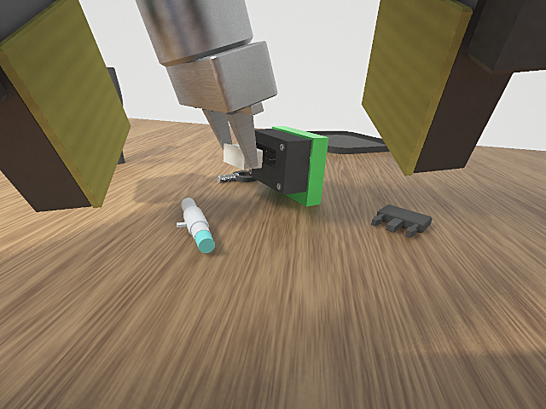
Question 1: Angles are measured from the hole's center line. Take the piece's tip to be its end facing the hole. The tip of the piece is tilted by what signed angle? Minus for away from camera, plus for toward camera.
-4°
